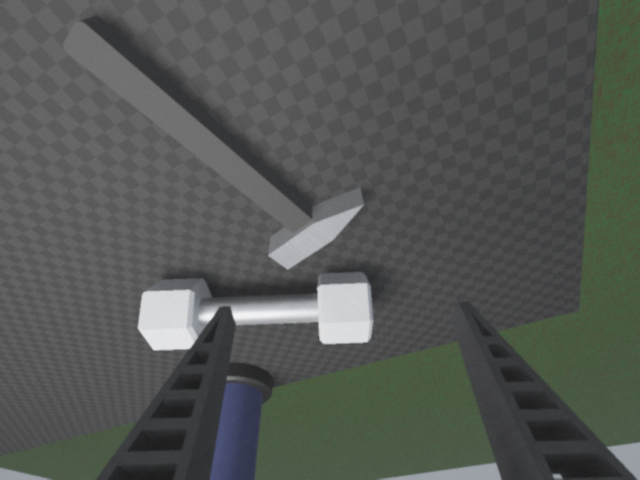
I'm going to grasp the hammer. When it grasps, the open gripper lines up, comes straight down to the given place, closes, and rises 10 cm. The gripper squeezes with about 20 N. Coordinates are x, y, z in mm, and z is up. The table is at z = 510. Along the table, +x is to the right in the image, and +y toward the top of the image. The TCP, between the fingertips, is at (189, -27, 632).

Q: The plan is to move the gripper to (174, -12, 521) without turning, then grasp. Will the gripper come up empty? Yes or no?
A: Yes

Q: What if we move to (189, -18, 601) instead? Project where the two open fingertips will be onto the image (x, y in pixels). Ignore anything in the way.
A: (241, 241) and (436, 238)

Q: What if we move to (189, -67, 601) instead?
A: (256, 309) and (414, 306)

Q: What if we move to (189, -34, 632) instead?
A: (236, 324) and (449, 319)

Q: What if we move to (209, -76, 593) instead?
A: (295, 306) and (443, 303)
